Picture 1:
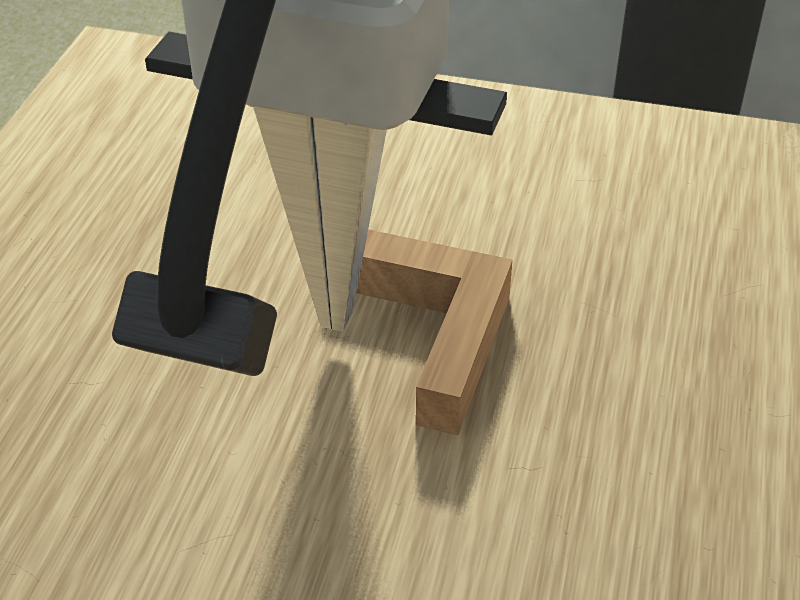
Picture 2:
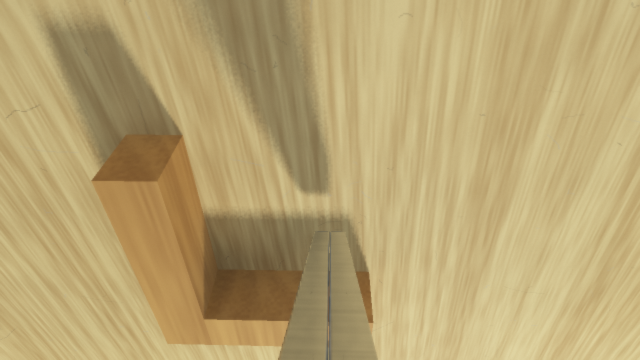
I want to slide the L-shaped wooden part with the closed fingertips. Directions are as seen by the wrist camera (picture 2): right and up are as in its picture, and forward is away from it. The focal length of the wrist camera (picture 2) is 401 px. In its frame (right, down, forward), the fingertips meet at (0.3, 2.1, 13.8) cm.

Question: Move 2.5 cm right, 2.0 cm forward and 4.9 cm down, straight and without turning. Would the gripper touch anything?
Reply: Yes.

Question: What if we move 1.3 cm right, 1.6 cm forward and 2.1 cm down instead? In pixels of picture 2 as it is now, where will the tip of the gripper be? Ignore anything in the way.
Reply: (362, 288)

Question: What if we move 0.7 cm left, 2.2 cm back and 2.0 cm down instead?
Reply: (306, 322)
